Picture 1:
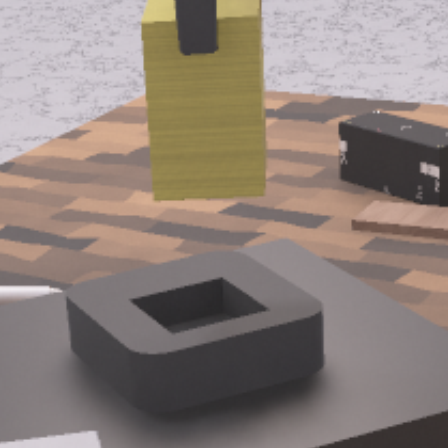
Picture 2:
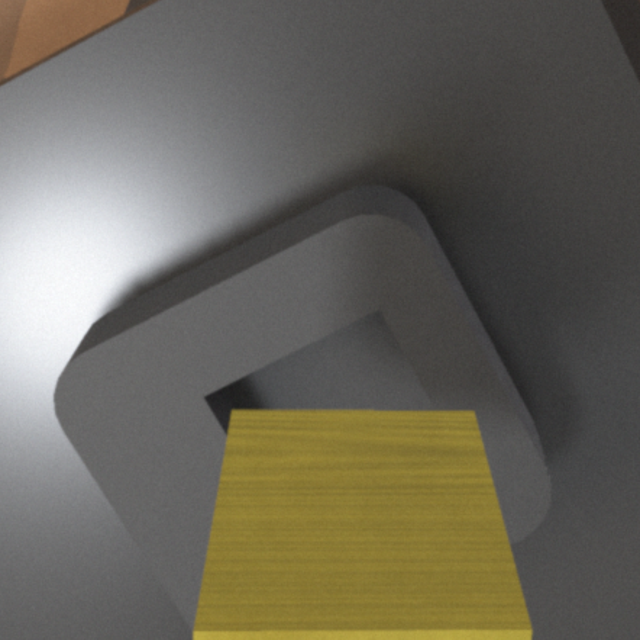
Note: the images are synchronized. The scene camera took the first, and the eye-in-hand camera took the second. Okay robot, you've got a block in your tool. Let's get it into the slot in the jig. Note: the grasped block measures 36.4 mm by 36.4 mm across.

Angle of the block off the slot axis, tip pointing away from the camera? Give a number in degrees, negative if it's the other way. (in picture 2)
1

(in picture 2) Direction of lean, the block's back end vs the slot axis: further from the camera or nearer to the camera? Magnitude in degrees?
Nearer, 1°

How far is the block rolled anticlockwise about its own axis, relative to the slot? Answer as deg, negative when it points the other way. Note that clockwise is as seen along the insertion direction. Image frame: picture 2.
-29

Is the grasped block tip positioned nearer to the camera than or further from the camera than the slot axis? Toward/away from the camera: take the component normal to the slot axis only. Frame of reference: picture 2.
Nearer

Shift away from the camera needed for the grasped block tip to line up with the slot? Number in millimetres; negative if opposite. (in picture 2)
7.7

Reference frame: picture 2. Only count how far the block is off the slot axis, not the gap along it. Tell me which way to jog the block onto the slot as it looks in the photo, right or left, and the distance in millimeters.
Left, 3.2 millimeters
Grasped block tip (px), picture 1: (211, 179)
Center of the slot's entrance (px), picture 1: (198, 304)
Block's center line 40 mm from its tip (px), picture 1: (205, 62)
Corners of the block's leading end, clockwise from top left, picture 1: (161, 163), (266, 158), (264, 196), (153, 201)
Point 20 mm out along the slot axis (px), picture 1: (194, 251)
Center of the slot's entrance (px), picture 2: (337, 435)
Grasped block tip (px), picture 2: (351, 519)
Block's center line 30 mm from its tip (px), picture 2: (355, 628)
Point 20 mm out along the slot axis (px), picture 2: (334, 483)
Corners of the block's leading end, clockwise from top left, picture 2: (231, 409), (474, 410), (464, 623), (233, 624)
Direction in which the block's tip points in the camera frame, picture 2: [-0.05, -0.28, 0.96]
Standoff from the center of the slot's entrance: 46.8 mm
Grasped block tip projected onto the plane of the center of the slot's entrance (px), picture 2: (356, 398)
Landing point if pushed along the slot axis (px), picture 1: (219, 307)
